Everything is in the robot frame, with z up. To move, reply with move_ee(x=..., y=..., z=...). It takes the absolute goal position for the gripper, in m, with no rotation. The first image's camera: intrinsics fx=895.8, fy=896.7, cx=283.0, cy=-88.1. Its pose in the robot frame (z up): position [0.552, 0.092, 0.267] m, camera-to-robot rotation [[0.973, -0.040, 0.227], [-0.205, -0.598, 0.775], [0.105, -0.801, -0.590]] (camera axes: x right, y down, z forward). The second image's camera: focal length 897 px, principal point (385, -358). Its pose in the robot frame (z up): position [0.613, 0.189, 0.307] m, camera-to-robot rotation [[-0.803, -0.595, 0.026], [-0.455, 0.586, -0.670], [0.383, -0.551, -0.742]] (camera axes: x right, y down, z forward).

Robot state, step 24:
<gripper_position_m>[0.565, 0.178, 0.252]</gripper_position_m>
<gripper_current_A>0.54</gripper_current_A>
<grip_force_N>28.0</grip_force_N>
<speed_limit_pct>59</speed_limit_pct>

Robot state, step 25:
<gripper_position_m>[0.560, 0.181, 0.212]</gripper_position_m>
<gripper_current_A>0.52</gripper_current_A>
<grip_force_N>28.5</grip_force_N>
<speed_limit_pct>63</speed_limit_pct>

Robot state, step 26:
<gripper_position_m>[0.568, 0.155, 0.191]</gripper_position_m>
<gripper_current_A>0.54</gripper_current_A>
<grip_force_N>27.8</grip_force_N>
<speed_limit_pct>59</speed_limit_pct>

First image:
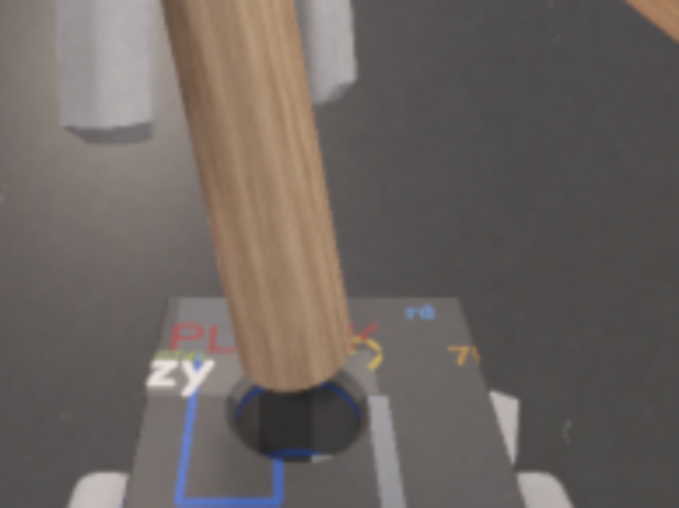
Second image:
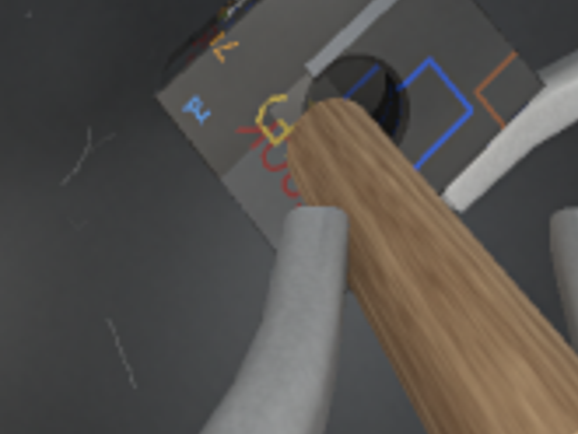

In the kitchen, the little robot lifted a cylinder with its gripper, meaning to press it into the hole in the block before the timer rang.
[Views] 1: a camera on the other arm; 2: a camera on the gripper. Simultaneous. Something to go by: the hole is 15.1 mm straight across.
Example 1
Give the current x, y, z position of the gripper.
[0.568, 0.155, 0.191]

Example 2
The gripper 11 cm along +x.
move_ee(x=0.678, y=0.155, z=0.191)

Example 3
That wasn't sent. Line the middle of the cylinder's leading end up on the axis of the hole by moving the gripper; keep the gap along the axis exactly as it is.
move_ee(x=0.567, y=0.150, z=0.194)
